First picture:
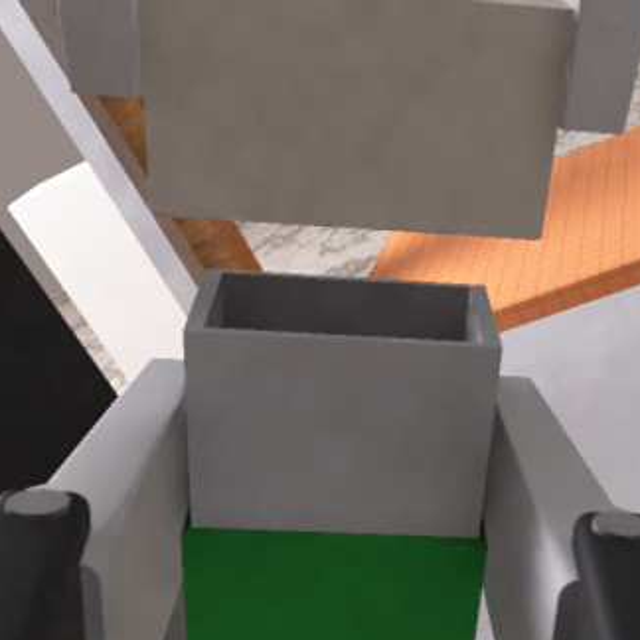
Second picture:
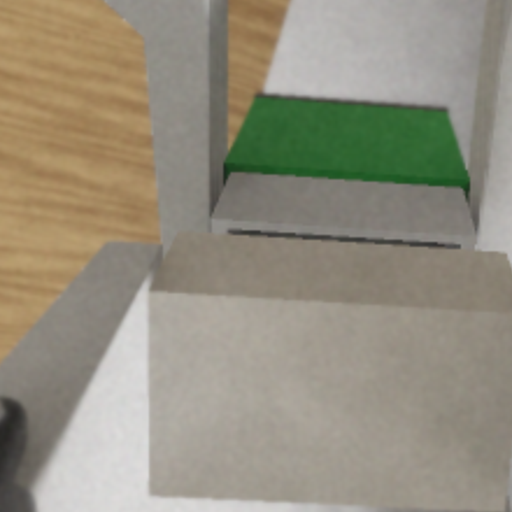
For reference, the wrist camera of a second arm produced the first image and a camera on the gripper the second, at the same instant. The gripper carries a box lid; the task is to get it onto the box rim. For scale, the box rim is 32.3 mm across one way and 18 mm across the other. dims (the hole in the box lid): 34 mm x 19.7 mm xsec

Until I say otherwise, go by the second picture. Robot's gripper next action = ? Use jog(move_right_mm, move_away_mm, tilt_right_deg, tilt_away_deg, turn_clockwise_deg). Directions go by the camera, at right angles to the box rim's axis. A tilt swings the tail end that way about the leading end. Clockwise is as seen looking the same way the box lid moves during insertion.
jog(0.0, 0.0, 0, 0, 0)
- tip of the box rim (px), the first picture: (346, 306)
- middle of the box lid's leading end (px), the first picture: (351, 195)
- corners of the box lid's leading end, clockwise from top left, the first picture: (186, 155), (512, 178), (541, 241), (150, 216)
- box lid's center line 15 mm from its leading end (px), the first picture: (357, 39)
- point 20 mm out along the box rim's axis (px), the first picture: (354, 116)
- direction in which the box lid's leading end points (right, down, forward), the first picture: [-0.09, 0.85, 0.51]
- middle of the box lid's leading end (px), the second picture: (339, 333)
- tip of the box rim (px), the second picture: (341, 297)
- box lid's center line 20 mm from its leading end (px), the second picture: (335, 405)
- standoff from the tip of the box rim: 0.0121 m
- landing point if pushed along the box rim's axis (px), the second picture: (341, 297)
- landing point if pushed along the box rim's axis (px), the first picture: (346, 306)
